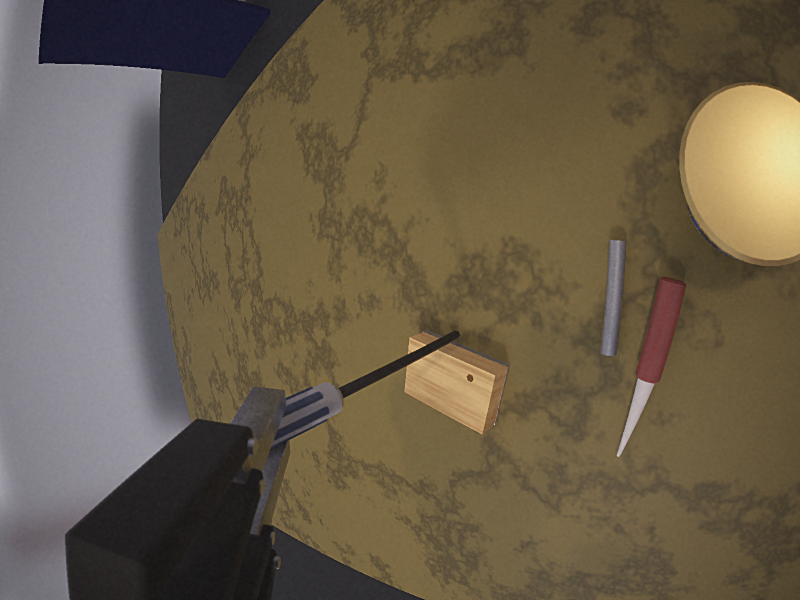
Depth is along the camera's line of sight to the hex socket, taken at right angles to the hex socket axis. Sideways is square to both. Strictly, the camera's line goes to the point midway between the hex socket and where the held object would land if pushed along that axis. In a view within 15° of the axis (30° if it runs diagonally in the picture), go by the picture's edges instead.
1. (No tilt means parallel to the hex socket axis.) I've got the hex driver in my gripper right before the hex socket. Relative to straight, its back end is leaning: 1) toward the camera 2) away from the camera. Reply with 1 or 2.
2
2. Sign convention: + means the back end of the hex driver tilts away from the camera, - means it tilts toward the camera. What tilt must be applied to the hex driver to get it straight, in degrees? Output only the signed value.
-2
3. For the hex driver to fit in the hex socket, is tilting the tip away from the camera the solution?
Yes
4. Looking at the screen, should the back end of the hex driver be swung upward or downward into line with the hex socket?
upward
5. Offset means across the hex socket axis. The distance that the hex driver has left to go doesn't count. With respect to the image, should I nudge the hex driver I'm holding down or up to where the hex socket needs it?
down
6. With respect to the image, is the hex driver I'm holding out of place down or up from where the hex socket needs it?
up
